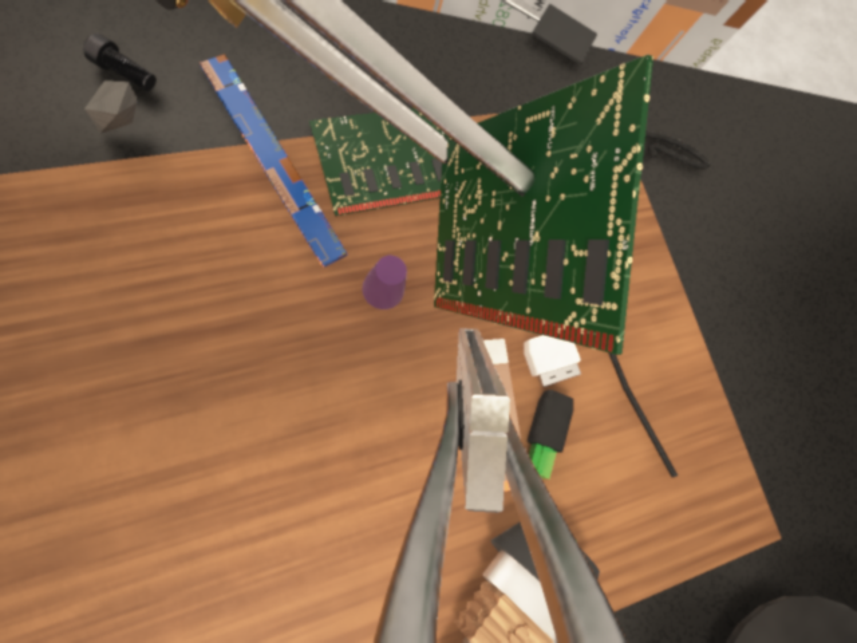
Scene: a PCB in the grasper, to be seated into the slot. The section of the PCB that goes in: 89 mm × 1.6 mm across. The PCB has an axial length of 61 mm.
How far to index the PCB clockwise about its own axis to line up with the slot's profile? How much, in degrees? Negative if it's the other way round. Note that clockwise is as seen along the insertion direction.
27

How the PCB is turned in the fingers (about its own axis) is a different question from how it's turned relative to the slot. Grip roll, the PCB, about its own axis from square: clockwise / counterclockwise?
Counterclockwise

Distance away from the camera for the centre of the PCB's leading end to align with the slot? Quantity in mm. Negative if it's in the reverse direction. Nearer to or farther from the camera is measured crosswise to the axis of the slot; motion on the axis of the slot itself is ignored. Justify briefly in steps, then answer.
Leading end at [503, 324], slot at [476, 351]
Gap along the axis ≈ 7.5 mm
Pushed straight in, it lands at [501, 350]
Its miss has a component of 3.1 px away from the camera
Scale that way ≈ 0.61 px/mm
Offset = 3.1 / 0.61 = 5.1 mm
Final answer: -5.1

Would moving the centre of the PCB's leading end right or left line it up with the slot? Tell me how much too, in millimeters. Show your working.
Leading end at [503, 324], slot at [476, 351]
Gap along the axis ≈ 7.5 mm
Pushed straight in, it lands at [501, 350]
Its miss has a component of 24.8 px right
Scale that way ≈ 3.5 px/mm
Offset = 24.8 / 3.5 = 7.1 mm
Final answer: 7.1 mm left

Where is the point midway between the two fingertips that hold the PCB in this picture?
[519, 196]

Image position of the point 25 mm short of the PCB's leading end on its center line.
[509, 237]

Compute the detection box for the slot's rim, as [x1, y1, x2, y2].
[465, 329, 496, 392]

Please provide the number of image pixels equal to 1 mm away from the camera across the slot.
0.6

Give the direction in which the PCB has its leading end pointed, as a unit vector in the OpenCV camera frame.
[-0.05, 0.99, 0.13]

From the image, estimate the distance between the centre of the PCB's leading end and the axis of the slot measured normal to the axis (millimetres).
8.8
